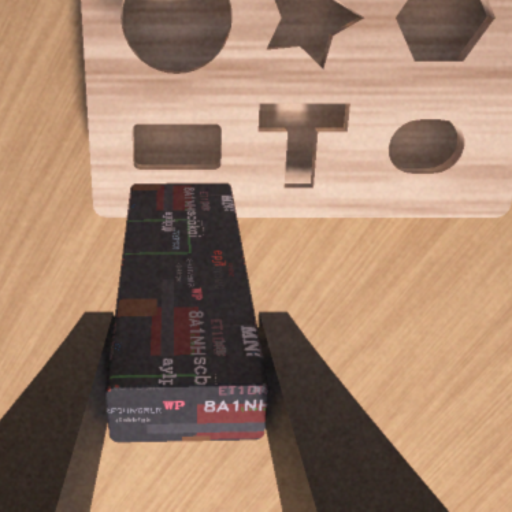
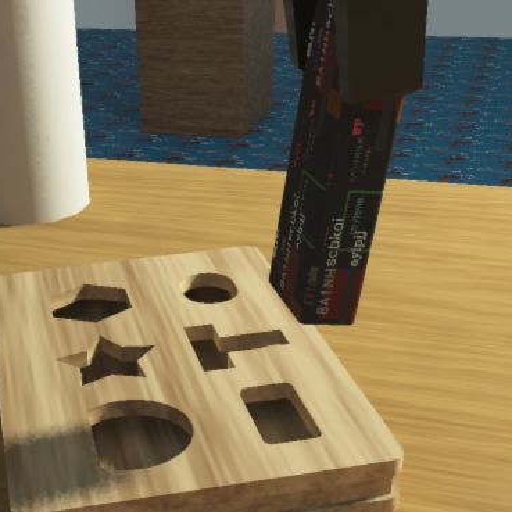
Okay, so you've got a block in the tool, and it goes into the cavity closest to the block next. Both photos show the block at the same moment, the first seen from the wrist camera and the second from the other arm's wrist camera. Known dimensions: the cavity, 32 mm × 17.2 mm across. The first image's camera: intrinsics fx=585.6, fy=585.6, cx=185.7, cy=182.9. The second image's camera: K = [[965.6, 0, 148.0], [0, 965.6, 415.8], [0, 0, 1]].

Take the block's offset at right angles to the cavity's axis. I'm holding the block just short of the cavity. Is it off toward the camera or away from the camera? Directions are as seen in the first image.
It's off away from the camera.
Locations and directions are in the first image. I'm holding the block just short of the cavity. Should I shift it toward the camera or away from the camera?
I should shift it toward the camera.
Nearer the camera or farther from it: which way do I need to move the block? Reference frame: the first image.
Nearer the camera.
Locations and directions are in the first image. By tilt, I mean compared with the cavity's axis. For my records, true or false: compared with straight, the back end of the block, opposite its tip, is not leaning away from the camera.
False
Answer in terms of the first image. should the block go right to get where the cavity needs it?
no
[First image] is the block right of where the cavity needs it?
yes
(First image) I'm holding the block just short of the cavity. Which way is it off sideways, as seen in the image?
Right.
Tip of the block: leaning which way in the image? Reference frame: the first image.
Left
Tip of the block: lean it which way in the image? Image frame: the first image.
Right
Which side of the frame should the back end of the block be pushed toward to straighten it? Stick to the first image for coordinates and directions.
Left
